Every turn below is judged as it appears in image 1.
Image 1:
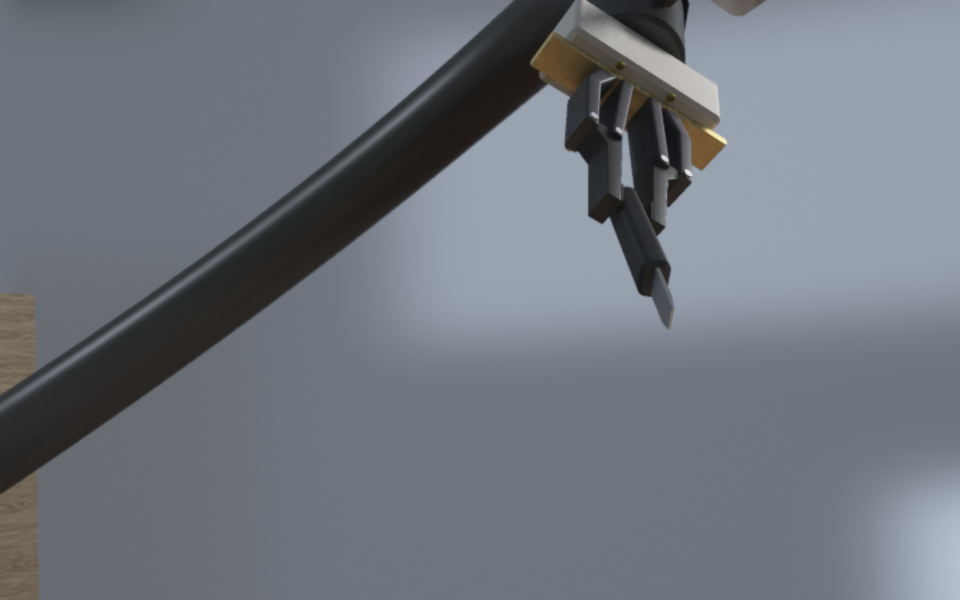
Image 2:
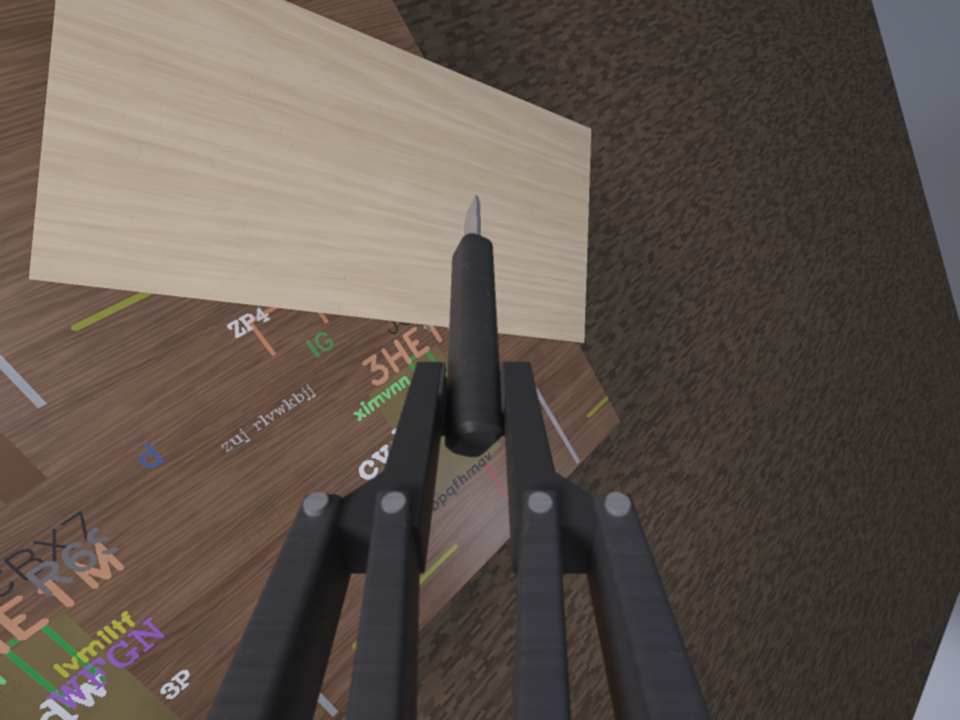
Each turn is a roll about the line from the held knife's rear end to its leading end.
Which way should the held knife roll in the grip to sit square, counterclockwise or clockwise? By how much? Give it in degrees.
Clockwise, 27°

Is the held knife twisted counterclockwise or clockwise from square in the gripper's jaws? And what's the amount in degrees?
Counterclockwise, 27°
